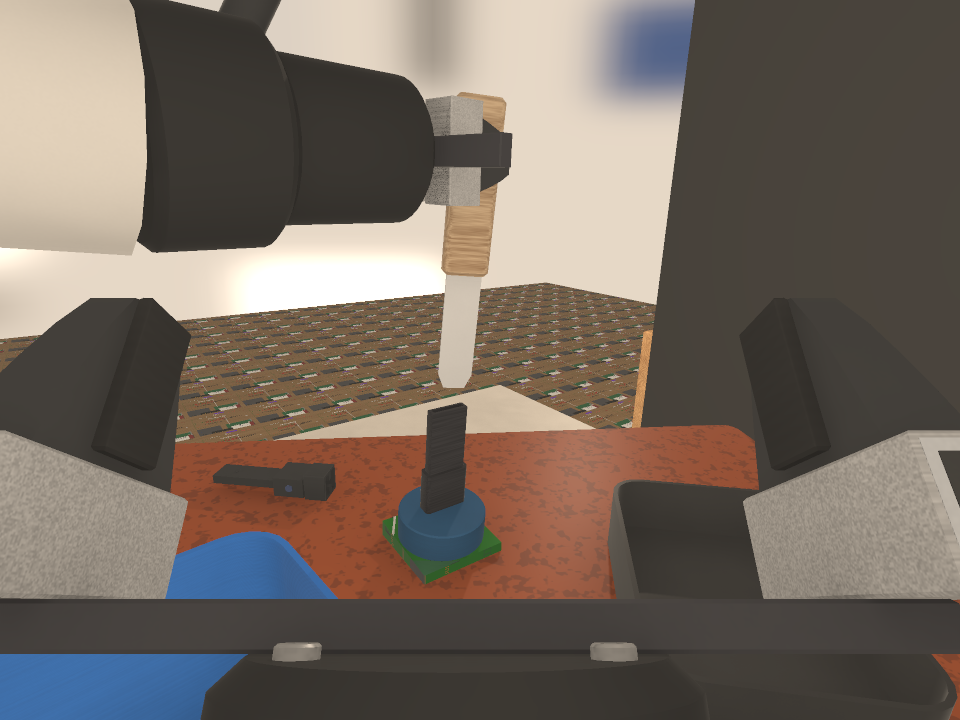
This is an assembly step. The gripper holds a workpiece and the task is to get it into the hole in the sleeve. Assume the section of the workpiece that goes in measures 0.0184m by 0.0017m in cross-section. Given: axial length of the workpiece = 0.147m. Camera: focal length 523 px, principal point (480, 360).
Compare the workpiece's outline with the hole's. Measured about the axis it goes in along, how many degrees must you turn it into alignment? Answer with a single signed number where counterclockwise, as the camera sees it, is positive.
+23.7 degrees

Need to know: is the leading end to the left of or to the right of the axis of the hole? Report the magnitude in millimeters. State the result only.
right, 2.5 mm

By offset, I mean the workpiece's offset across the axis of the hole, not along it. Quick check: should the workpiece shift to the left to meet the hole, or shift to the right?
It should shift to the left.

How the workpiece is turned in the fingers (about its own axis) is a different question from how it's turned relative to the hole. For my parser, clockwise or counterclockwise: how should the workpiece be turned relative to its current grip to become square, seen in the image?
counterclockwise

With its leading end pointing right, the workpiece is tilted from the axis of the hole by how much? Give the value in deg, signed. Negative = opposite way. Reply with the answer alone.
-1.8

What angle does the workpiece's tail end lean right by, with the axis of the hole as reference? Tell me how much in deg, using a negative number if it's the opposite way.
1.8

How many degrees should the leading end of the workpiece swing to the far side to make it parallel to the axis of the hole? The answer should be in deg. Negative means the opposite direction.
1.2

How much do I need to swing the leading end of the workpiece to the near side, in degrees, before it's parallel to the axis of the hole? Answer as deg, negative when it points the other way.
-1.2

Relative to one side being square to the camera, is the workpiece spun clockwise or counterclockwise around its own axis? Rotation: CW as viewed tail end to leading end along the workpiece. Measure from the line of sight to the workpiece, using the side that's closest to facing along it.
counterclockwise

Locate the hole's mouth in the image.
(447, 408)

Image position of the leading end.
(453, 387)

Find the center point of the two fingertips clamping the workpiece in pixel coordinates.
(482, 159)

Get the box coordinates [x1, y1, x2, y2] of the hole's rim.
[431, 403, 463, 412]

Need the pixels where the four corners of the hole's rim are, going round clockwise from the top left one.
(431, 410), (460, 403), (463, 405), (433, 412)

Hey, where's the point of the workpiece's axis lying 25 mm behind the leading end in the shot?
(457, 345)

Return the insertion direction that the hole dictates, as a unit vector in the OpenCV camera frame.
[-0.07, 0.93, 0.36]

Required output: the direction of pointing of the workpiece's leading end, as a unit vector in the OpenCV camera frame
[-0.10, 0.93, 0.34]

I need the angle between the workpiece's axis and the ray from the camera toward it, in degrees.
66.7°

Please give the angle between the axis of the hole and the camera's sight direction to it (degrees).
63.3°

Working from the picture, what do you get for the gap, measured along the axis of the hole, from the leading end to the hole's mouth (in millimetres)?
11.7 mm

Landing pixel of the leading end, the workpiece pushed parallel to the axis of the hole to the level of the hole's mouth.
(452, 406)

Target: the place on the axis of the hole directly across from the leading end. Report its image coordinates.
(448, 388)

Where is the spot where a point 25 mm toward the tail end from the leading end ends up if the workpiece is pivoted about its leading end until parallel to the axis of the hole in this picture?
(456, 345)
